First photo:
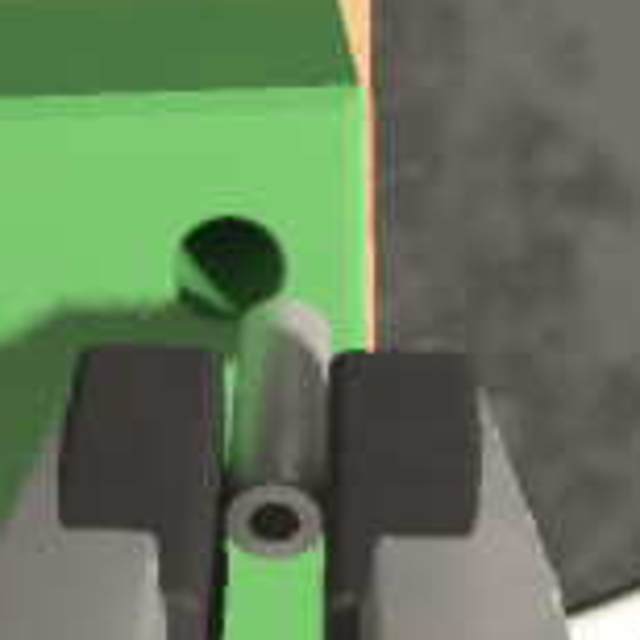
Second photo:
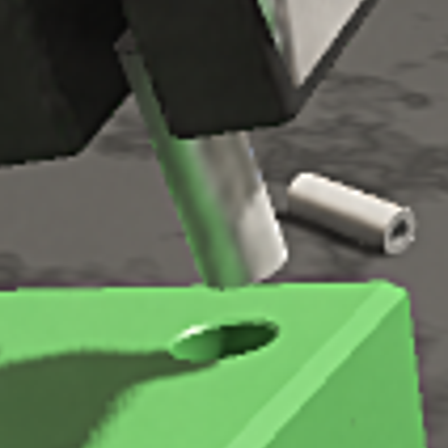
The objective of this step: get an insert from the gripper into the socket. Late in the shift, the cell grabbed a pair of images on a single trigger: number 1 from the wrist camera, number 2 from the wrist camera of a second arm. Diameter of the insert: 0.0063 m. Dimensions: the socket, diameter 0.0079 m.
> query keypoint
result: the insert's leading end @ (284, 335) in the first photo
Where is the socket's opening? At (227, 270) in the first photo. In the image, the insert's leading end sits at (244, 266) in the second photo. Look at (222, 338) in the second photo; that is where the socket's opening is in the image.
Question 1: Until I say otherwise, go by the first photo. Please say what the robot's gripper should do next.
Swing the insert's back end 5 deg right and 12 deg toward the camera, pivoting on its tip. Shift the insert 3.6 mm left and 2.4 mm toward the camera. Then guide it straight in.
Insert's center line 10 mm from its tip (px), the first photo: (279, 431)
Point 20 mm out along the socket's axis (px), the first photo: (233, 397)
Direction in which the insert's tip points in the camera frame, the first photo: [0.03, -0.44, 0.90]
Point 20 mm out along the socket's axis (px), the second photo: (179, 72)
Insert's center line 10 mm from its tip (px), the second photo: (200, 142)
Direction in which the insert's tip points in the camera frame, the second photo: [0.37, 0.77, 0.51]
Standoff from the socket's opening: 6.4 mm
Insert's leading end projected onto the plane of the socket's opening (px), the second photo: (257, 349)
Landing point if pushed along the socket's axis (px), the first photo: (280, 298)

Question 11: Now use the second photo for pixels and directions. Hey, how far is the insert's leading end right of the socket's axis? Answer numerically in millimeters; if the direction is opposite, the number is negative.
2.4

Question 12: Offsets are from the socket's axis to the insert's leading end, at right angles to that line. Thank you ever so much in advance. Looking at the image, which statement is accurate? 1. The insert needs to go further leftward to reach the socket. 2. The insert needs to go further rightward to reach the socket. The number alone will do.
1

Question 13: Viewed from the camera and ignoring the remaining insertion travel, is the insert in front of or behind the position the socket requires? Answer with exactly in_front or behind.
in_front

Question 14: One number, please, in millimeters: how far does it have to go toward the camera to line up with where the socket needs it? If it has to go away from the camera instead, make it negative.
-3.6 mm
